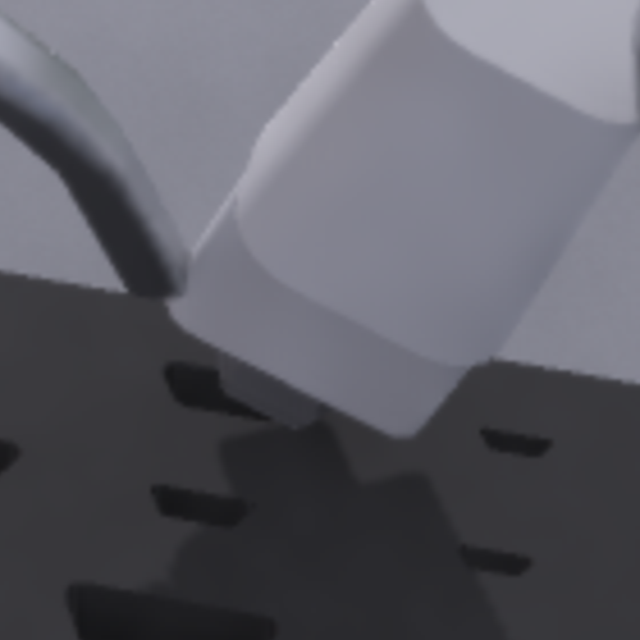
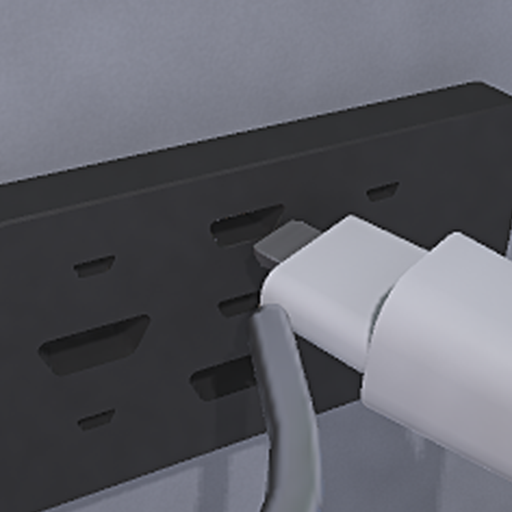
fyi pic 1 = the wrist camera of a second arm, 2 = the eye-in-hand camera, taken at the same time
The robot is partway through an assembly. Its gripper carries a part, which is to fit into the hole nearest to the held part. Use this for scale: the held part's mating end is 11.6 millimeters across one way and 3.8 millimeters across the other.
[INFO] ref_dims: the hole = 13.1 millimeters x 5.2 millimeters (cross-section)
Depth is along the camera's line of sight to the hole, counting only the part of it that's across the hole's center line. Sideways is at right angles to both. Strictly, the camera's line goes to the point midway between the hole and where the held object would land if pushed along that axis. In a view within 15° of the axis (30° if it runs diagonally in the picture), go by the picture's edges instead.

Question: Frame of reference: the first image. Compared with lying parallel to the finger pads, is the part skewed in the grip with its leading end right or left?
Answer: Left
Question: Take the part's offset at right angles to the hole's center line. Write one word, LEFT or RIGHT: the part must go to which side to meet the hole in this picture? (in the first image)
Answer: LEFT
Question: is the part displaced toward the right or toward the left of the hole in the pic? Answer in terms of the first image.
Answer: toward the right
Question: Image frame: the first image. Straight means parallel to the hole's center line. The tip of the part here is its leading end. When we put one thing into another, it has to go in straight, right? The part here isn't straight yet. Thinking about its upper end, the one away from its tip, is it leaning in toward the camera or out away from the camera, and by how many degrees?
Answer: In toward the camera, 4.5 degrees.
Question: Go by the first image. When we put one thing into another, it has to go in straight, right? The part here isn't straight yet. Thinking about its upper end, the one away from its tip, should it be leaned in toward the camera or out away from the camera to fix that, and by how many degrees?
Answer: Out away from the camera, 4.5 degrees.
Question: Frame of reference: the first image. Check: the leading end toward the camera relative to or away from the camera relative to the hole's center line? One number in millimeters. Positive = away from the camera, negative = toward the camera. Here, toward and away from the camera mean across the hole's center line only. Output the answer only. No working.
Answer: -2.5
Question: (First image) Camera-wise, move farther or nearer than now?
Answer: Farther
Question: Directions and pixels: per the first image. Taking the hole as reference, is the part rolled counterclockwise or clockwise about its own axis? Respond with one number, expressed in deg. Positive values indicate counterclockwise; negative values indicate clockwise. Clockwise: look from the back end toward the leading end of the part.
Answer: -2.1
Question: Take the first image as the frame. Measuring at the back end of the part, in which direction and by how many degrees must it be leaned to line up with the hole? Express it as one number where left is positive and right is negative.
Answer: +21.2°
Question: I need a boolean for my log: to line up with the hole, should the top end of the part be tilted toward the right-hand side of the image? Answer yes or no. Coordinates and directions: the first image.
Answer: no
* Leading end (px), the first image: (264, 398)
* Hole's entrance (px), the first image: (232, 392)
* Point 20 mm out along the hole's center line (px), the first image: (247, 223)
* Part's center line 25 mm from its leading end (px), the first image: (393, 222)
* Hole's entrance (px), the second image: (247, 227)
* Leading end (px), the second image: (271, 241)
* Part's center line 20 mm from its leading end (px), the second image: (393, 306)
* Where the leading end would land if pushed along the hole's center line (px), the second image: (264, 234)
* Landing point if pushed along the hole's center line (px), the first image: (262, 415)
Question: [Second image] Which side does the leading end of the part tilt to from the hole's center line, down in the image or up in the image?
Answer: Down
